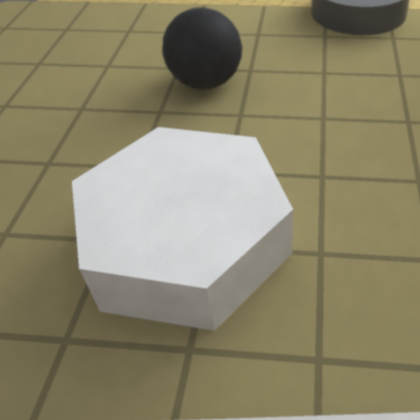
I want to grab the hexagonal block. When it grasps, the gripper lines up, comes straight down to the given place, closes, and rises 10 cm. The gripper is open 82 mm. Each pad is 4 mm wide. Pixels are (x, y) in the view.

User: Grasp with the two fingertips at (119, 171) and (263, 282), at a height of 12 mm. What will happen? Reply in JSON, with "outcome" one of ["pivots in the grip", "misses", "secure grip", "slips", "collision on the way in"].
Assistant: {"outcome": "secure grip"}
